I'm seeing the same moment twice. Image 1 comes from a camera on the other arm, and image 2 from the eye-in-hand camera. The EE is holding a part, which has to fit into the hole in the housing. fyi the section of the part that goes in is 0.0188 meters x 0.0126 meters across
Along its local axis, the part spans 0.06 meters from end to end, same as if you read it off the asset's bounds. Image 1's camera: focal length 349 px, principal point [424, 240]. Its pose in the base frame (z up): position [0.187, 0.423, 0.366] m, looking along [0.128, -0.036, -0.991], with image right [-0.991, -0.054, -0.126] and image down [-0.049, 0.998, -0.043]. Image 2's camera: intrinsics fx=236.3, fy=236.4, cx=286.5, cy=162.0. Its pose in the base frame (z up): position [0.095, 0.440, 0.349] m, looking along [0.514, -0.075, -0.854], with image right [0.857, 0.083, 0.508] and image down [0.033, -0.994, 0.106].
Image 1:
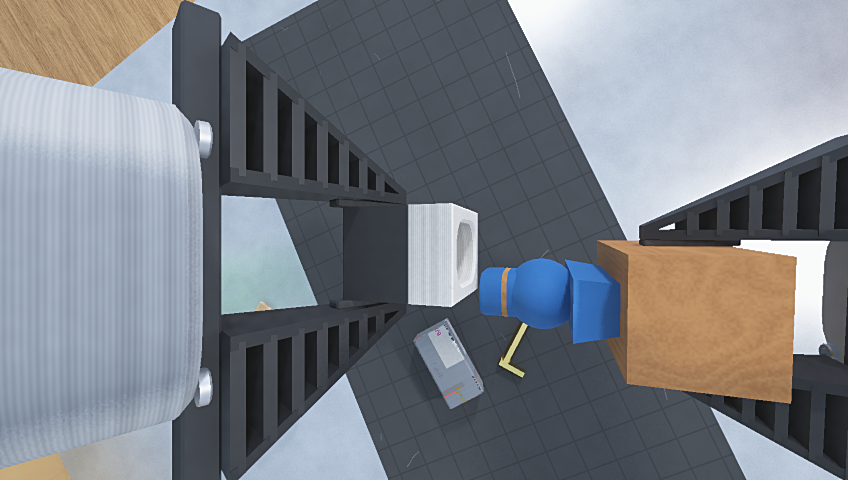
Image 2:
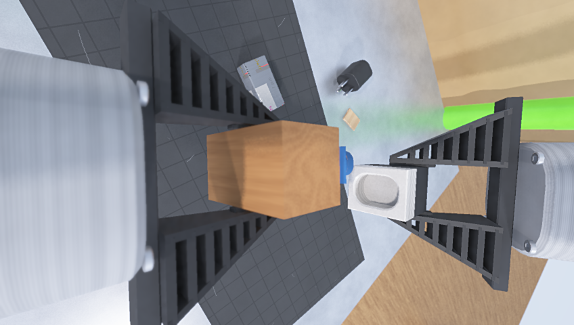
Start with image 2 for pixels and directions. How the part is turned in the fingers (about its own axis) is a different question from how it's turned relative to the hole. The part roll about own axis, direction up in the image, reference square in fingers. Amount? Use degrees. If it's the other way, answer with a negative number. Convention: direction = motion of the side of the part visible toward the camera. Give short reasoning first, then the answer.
Across its tip, its midline runs from [338, 151] to [338, 174]
Square in the fingers, that would run from [338, 151] to [338, 174]
So it's rolled about 0°
Answer: 0
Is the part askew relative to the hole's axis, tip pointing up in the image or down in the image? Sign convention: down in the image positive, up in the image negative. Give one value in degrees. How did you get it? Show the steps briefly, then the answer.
Tip at [338, 163]
50 mm back along its center line: [260, 167]
If it were straight, that would be at [260, 167]
The difference has a component of 0.0 px down in the image
At about 2.66 px/mm, that's 0.0 / 2.66 = 0.0 mm
Its back end leans asin(0.0 / 50) = 0° that way
Answer: 0
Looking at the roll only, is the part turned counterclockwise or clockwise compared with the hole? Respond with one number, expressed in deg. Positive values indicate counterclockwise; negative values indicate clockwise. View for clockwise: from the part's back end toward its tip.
+3
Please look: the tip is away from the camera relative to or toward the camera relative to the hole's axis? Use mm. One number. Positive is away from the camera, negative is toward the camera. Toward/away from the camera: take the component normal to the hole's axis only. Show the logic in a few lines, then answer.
Image 2: tip at [338, 163], hole at [374, 191]
Image 1: tip at [484, 289], hole at [467, 252]
Let g be the gap along the axis, d the offset away from image 2's camera, and s the offset downward in image 2
s ≈ -15.8 mm
In image 2 it looks 13.1 mm out along the axis: 0.47 g + 0.87 d + 0.13 s = 13.1
In image 1 it looks 5.3 mm out along the axis: 0.98 g + 0.21 d - 0.05 s = 5.3
Solving: g = 1.0 mm, d = 16.9 mm
Answer: +16.9
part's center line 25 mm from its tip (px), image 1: [574, 294]
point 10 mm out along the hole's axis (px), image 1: [508, 253]
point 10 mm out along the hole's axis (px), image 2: [363, 193]
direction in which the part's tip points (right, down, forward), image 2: [0.73, -0.03, 0.68]
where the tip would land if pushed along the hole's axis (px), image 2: [339, 163]
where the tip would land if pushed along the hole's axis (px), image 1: [481, 289]
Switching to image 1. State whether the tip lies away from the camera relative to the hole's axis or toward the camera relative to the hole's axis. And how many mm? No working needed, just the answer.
20.7 mm away
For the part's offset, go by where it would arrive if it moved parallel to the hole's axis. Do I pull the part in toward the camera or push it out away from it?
Pull it in toward the camera, 20.7 mm.
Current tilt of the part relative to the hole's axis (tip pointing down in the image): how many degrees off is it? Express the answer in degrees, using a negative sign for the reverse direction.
0
